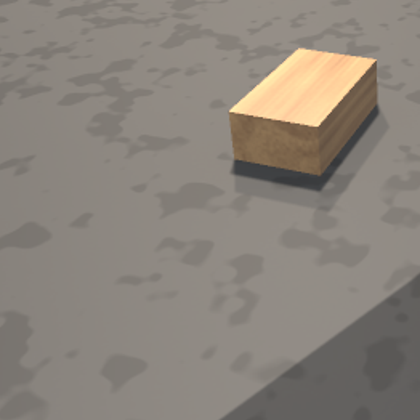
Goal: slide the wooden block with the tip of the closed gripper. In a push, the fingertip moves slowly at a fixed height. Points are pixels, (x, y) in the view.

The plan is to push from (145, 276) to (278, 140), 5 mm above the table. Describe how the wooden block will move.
It slides along with almost no turn.
